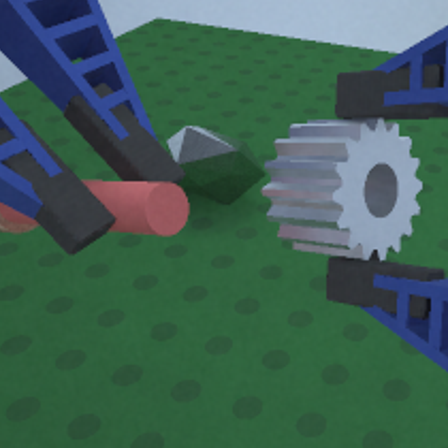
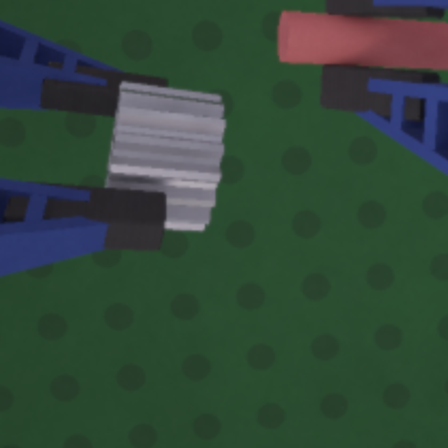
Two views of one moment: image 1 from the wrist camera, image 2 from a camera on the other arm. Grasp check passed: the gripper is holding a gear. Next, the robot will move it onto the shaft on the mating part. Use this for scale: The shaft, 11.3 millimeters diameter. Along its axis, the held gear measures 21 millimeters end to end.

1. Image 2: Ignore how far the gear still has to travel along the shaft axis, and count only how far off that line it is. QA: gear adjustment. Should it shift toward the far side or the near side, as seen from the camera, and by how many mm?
Near side, 13 mm
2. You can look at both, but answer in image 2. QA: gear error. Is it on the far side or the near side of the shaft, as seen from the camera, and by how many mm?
Far side, 13 mm
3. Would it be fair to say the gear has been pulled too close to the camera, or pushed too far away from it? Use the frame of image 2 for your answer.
pushed
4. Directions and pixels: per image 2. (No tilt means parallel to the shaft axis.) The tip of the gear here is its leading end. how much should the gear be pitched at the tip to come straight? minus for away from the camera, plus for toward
+3°
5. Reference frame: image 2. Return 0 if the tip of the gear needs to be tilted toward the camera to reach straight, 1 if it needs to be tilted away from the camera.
0
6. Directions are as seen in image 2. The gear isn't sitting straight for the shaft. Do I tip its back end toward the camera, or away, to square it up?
Away
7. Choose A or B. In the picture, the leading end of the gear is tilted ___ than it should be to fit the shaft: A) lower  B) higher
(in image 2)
A
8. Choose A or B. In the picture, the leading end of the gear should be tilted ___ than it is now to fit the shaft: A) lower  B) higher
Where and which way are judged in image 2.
B
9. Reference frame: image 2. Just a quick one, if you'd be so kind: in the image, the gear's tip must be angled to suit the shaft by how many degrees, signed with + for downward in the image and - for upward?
-7°
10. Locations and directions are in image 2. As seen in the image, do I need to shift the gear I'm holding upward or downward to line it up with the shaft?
upward
